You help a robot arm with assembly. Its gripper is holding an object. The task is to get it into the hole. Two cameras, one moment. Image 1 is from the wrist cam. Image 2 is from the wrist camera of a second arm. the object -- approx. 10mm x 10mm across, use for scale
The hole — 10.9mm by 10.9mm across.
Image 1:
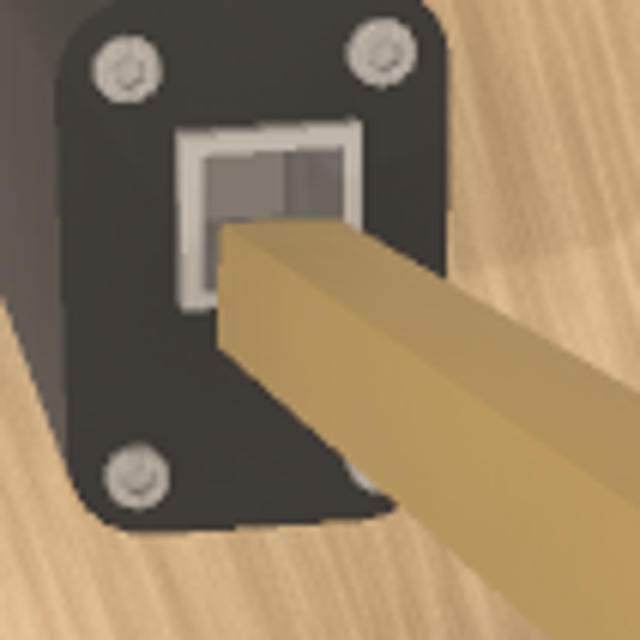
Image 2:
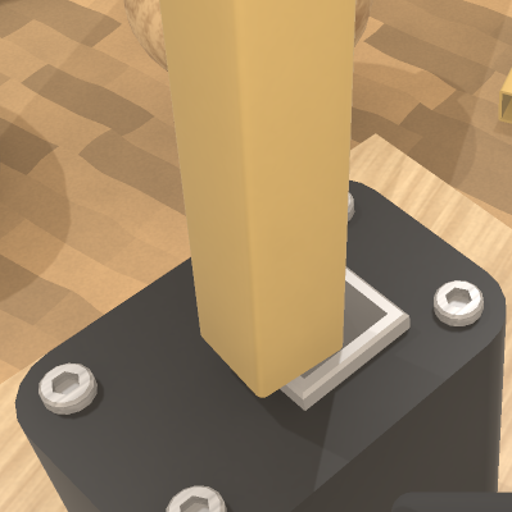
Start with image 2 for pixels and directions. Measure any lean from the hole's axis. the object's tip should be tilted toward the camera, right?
yes
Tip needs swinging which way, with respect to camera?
Toward the camera.
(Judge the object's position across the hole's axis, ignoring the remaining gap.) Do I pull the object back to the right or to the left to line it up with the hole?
right
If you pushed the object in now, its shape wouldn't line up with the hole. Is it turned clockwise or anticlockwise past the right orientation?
It's turned clockwise past it.
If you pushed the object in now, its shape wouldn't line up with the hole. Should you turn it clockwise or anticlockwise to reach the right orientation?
Turn it anticlockwise.
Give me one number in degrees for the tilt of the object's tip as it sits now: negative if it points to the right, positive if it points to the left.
+6°
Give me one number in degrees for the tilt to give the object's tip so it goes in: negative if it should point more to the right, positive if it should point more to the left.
-6°
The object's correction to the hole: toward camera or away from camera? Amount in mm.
Away from camera, 2.9 mm.
